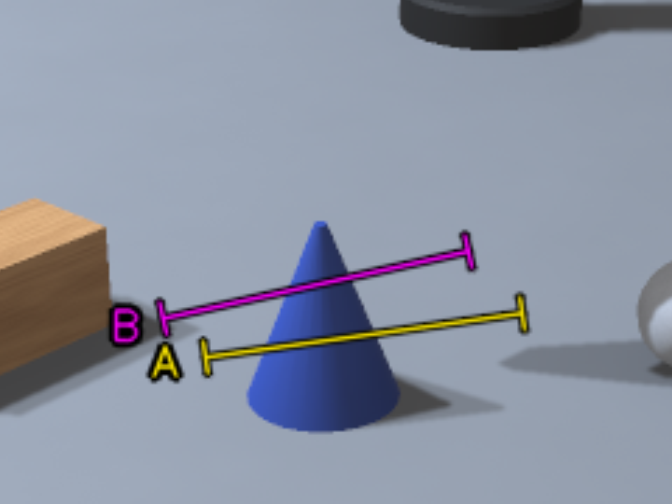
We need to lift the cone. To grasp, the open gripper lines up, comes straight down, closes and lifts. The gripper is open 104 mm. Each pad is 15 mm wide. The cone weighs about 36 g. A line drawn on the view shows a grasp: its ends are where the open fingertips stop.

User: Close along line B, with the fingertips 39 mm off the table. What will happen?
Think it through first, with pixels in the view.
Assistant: Open fingertips: (163, 318) and (468, 251)
Way in: clear.
The fingers overlap it by 20 mm from their tips.
Width at the pads: 18 mm
Once gripped, the pads press on it about 20° from head-on.
Weight: about 36 g
Center of mass: (322, 349), 0 mm horizontally from the middle of where it's gripped
The pads can hold that.
Answer: It's held firmly, and lifts cleanly.
